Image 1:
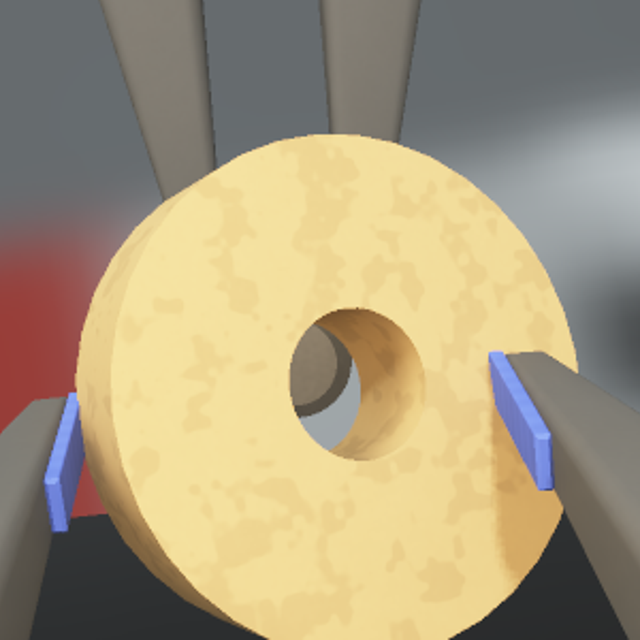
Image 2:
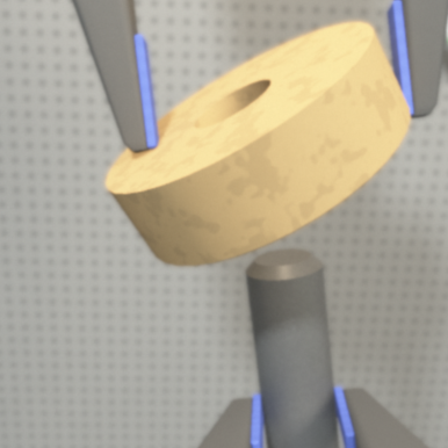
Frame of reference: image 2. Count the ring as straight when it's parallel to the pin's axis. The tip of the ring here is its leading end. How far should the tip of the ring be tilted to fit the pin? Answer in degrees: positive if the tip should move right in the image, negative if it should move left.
-22°
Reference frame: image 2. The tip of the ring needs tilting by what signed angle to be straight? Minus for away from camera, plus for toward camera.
+12°
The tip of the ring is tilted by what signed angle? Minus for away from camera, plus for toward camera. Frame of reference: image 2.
-12°
